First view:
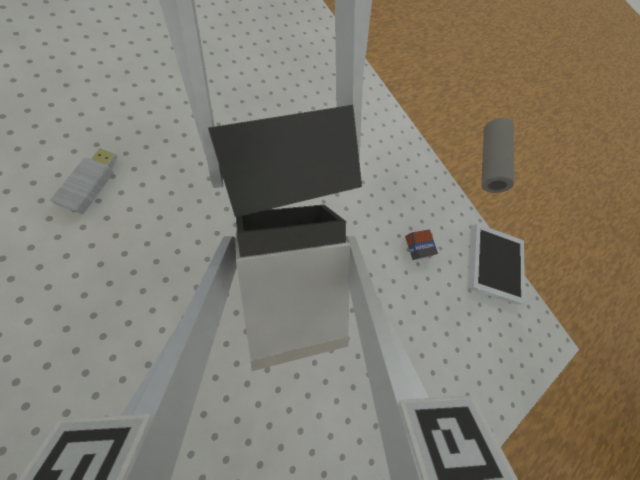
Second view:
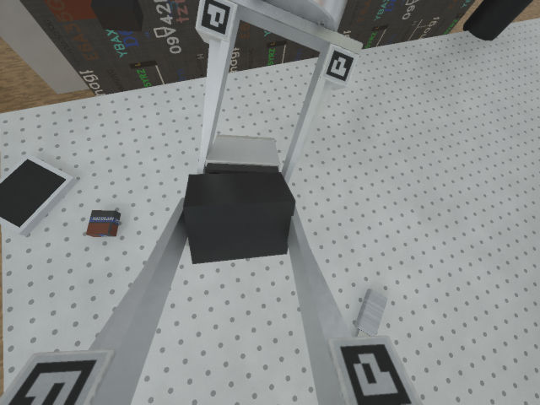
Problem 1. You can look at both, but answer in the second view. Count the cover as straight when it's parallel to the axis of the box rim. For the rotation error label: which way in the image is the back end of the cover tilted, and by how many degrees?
Right, 9°

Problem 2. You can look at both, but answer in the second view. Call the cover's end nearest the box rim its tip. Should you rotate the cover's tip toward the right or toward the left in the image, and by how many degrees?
Toward the right, 9°

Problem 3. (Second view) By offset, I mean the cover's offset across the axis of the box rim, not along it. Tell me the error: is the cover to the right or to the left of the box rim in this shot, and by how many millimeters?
To the left, 2.7 millimeters
